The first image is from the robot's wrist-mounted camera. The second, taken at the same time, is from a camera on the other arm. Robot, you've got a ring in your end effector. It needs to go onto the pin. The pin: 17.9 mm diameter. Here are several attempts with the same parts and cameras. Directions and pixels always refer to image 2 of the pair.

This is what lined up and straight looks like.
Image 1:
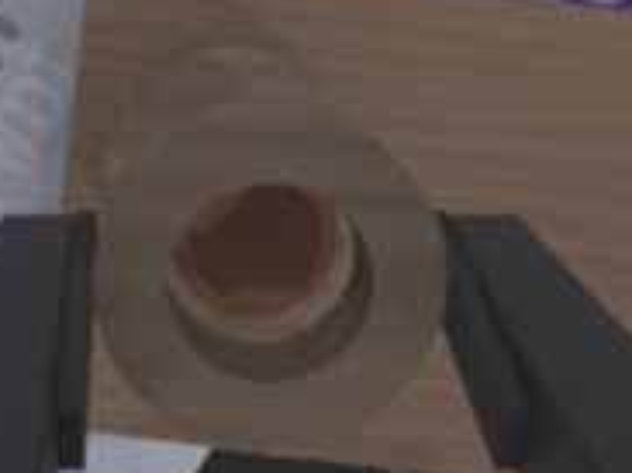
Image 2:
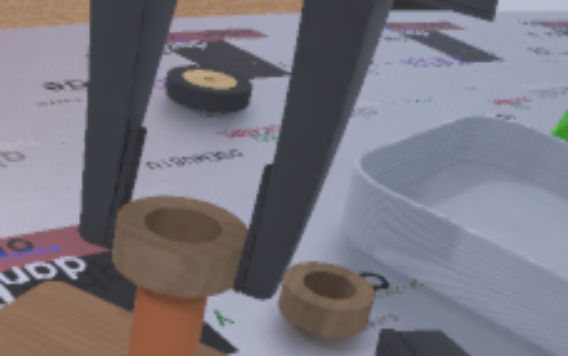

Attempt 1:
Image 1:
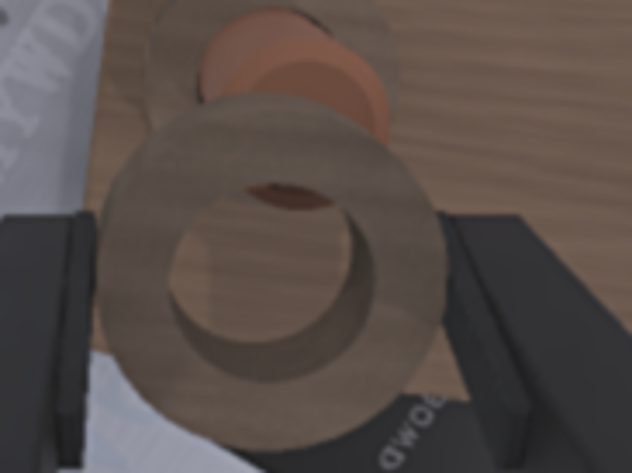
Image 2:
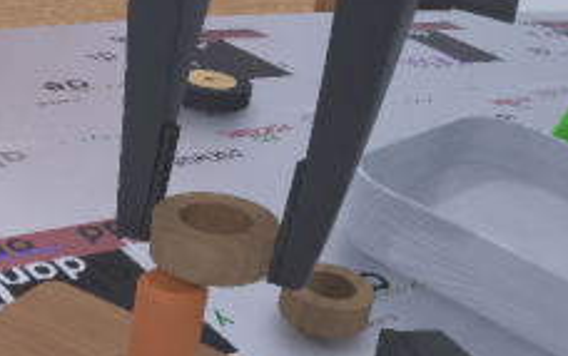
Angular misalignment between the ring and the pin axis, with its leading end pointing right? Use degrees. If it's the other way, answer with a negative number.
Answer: 2.5
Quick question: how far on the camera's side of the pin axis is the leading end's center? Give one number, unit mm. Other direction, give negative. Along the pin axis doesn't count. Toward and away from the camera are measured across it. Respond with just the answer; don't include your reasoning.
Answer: -10
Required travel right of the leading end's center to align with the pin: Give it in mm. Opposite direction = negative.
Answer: -8
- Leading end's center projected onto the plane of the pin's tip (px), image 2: (209,266)
